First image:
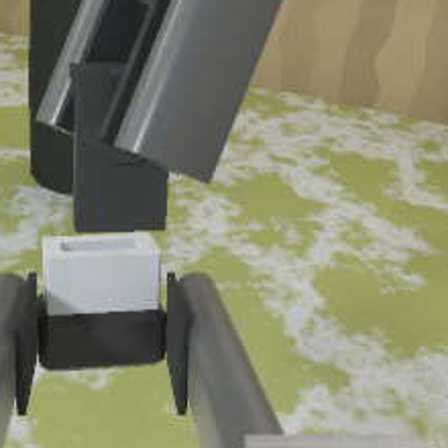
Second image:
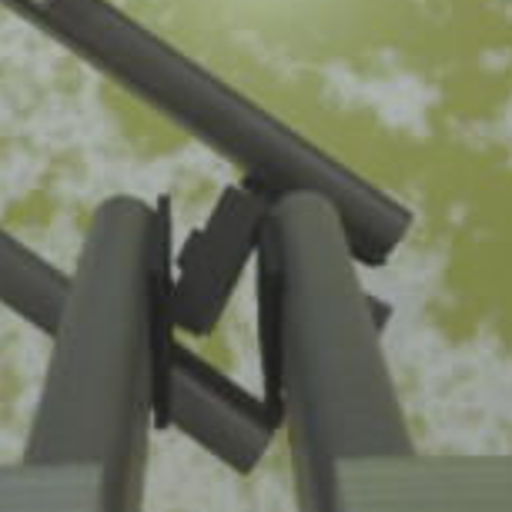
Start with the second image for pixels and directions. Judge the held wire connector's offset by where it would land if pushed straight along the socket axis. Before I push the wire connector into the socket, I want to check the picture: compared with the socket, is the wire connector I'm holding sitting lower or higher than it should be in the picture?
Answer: higher

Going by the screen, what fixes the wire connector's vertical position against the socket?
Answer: Bring it lower

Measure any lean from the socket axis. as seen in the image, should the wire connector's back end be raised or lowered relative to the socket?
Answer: it should be lowered.

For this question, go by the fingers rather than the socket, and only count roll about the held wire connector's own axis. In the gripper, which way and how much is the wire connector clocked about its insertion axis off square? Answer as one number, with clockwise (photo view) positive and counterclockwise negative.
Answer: 29°

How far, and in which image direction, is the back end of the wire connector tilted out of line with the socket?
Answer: 3° to the left

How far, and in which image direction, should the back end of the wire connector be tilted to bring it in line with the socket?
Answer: 3° to the right

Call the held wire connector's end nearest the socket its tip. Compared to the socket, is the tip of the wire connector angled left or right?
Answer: Right.

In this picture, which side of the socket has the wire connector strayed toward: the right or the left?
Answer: It has strayed toward the left.

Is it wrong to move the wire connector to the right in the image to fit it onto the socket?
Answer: No
